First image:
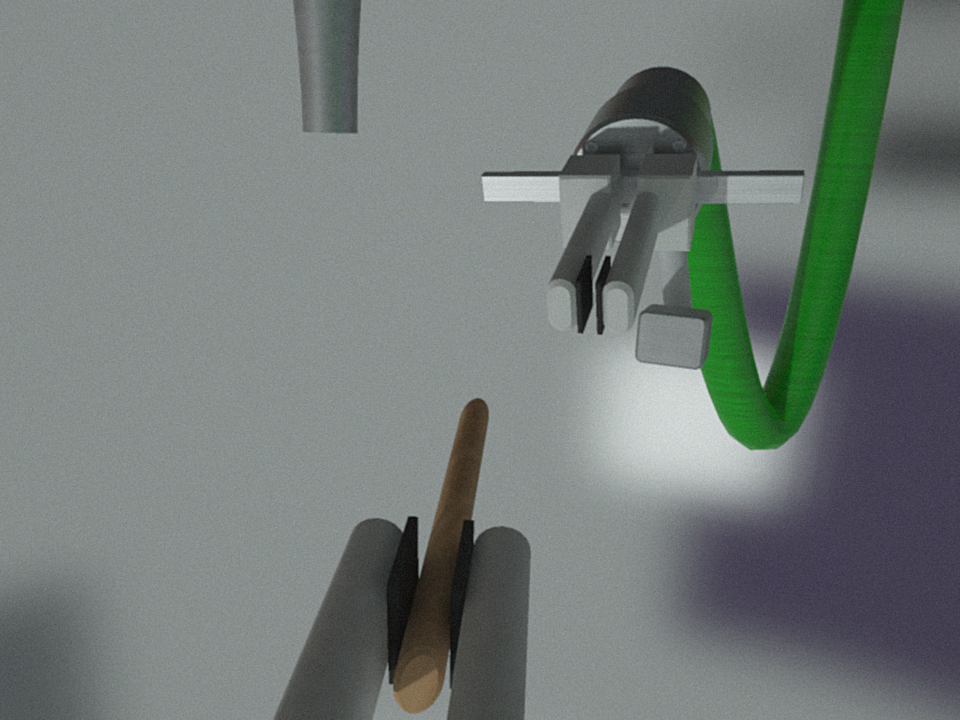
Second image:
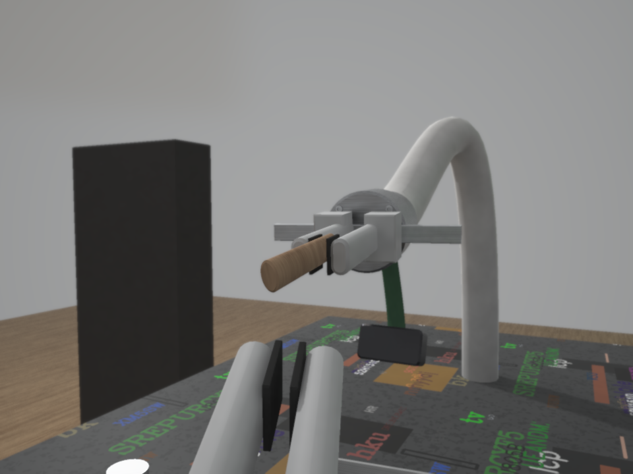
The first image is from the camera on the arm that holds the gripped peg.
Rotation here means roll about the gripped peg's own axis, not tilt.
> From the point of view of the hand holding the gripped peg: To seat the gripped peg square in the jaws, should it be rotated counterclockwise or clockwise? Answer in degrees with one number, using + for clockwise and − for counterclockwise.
-13

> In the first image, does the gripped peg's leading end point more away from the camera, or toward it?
Away
